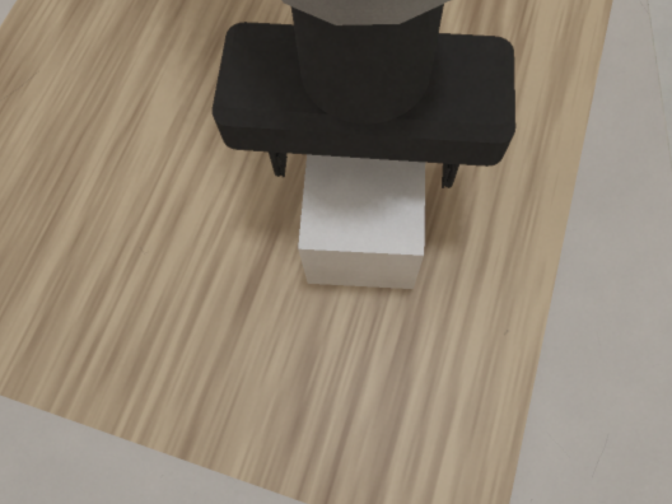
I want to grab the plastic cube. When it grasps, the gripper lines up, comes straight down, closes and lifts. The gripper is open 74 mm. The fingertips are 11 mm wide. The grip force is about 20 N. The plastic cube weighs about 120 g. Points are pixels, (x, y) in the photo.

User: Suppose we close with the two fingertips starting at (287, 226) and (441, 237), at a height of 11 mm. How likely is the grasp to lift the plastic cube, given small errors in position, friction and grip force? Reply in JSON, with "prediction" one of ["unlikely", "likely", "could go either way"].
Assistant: {"prediction": "likely"}
